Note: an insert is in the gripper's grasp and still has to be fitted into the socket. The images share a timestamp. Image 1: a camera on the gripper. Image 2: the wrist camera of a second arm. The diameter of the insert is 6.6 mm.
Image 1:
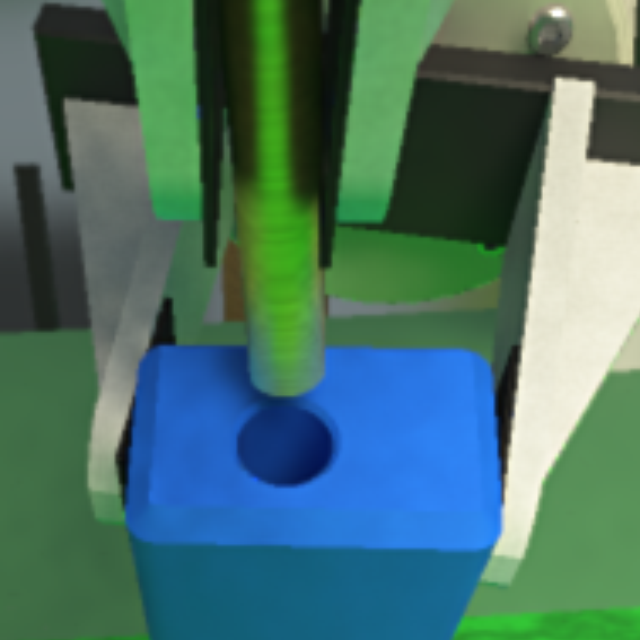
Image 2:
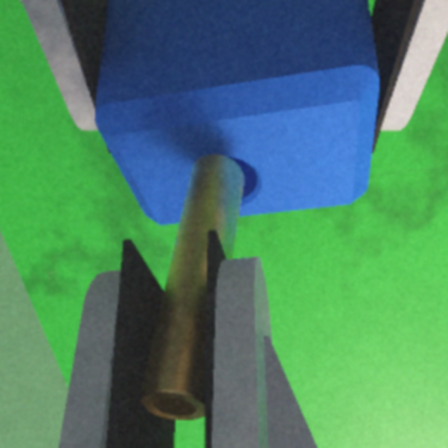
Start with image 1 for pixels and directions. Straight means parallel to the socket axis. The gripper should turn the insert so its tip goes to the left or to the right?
So the tip goes to the left.

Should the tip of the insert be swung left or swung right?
It should be swung left.

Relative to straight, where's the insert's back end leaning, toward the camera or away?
It's leaning away from the camera.

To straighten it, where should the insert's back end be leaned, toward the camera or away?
It should be leaned toward the camera.

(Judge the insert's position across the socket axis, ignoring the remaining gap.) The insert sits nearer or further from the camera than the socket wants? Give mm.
Further, 5.0 mm.
